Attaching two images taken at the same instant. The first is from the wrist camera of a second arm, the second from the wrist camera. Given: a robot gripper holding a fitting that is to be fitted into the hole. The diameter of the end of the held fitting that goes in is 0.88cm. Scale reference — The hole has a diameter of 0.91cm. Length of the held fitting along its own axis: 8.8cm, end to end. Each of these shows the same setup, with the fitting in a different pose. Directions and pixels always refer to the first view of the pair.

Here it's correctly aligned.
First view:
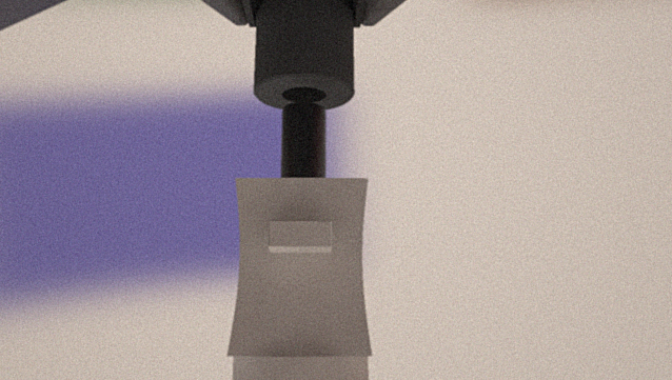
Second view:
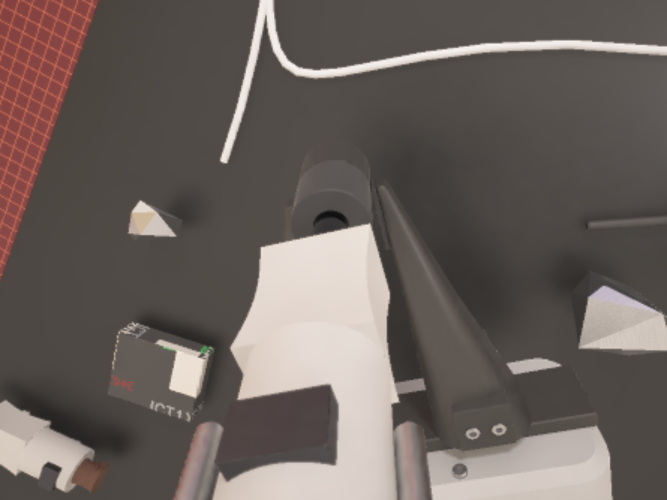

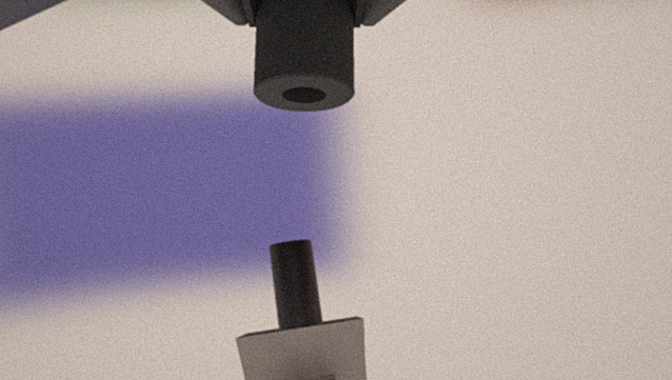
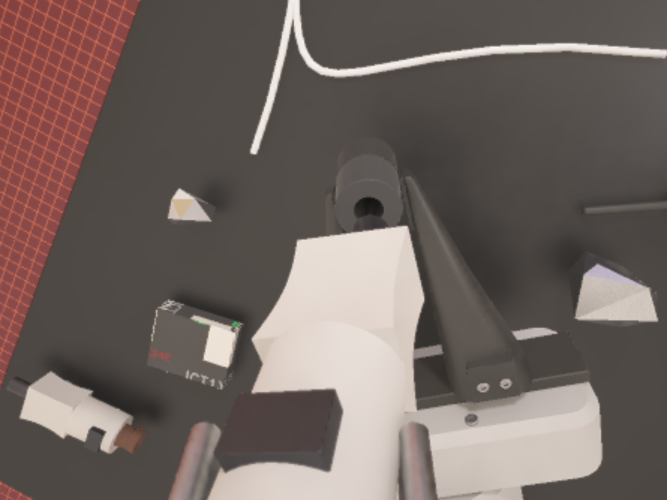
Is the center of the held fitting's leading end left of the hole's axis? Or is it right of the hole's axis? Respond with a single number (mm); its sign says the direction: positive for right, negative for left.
-2.4
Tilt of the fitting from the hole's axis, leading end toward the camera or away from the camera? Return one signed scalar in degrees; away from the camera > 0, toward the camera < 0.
-2
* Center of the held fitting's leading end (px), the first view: (290, 242)

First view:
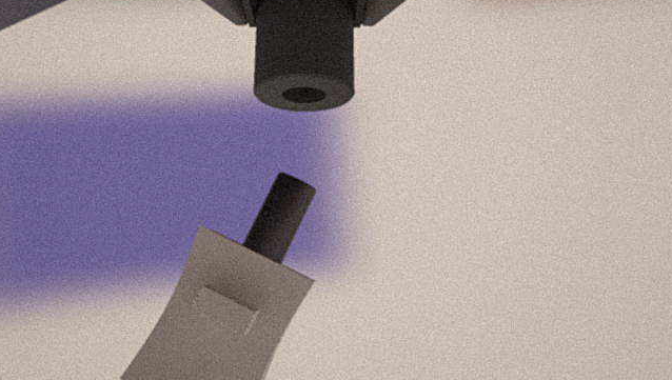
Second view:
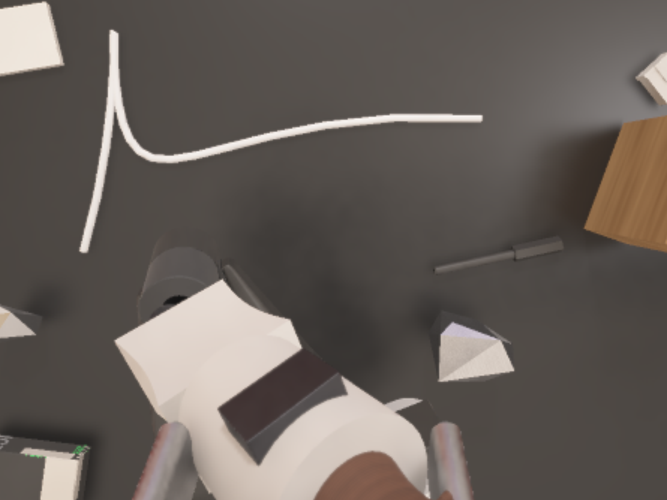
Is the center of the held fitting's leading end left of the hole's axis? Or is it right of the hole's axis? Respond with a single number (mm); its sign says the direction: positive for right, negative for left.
-1.0
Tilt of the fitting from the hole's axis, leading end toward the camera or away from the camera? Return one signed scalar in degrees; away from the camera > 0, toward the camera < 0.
-6
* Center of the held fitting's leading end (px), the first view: (298, 181)
